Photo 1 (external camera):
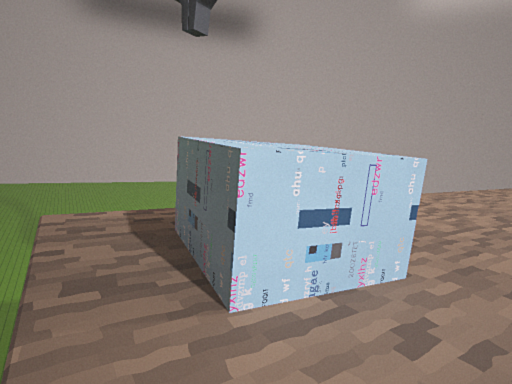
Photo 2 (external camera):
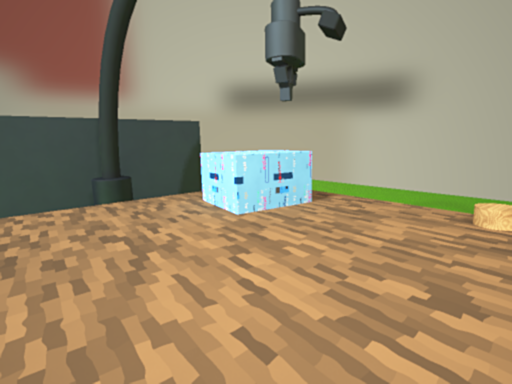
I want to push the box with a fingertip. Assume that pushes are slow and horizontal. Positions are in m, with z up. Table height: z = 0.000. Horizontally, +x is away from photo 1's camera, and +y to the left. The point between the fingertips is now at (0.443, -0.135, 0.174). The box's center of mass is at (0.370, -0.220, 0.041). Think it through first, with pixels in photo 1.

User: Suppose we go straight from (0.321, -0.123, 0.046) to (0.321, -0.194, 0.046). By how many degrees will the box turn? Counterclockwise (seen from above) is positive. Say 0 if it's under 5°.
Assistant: Center of mass: (280, 200)
Path: (126, 196) to (244, 206)
Looking along the push, its line passes 0.050 m right of the center of mass.
Pushing on the right turns it counterclockwise.
Answer: 24
